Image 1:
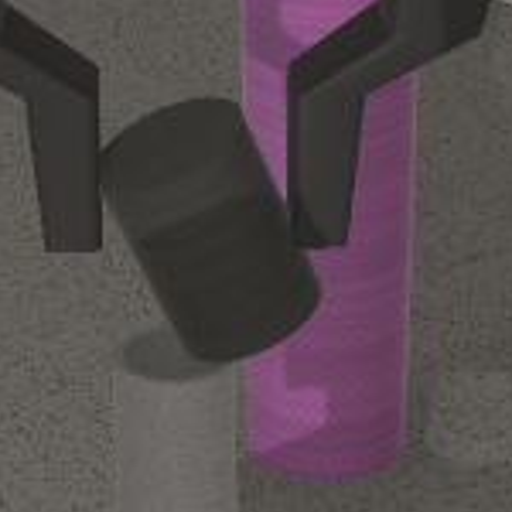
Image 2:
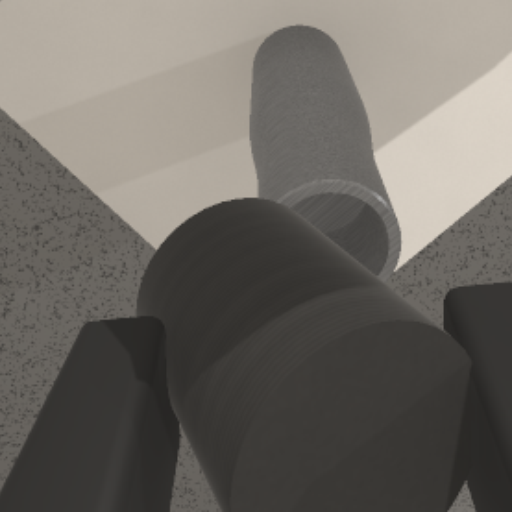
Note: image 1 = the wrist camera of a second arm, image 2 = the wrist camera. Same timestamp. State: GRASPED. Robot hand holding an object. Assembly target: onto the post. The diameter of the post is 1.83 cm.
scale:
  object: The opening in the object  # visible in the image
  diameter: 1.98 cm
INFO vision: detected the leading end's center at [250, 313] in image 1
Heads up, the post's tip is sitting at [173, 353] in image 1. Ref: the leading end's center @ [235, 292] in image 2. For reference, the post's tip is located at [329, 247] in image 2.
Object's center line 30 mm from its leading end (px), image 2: [361, 449]
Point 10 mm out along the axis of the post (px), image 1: [171, 294]

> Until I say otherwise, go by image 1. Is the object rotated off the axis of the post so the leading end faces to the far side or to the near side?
Far side

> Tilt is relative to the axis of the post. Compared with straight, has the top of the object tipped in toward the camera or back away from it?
It has tipped 4 degrees in toward the camera.
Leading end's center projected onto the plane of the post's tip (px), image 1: [250, 345]
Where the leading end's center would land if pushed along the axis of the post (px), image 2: [237, 268]
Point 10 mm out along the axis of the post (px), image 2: [337, 291]

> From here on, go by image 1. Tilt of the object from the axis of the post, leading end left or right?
Right

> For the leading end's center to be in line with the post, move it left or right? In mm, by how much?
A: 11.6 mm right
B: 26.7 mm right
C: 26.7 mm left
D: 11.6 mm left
D

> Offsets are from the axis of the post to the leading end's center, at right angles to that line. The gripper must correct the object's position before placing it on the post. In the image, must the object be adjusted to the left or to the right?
To the left

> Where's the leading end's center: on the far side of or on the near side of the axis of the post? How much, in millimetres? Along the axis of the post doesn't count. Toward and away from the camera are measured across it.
Far side, 1.9 mm

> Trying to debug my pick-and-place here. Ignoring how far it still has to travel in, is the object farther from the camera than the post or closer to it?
Farther
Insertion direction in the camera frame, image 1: [-0.02, 0.87, 0.49]
